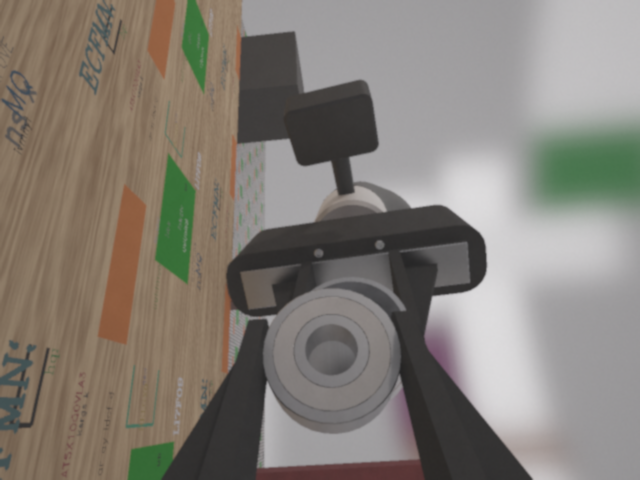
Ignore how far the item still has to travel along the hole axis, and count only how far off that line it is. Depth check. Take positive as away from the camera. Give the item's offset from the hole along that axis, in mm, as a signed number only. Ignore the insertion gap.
-12.7
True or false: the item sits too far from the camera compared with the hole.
False
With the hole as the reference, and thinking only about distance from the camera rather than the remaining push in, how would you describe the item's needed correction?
Further from the camera
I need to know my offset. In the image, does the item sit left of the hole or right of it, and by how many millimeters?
Left of it, 8.2 mm
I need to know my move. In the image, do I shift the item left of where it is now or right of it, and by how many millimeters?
Right of it, 8.2 mm
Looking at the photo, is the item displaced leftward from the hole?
Yes
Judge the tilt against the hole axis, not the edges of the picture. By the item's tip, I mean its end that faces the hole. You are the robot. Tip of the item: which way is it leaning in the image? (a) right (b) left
b
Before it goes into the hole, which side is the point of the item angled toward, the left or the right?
It's angled toward the left.
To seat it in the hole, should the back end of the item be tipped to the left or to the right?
left
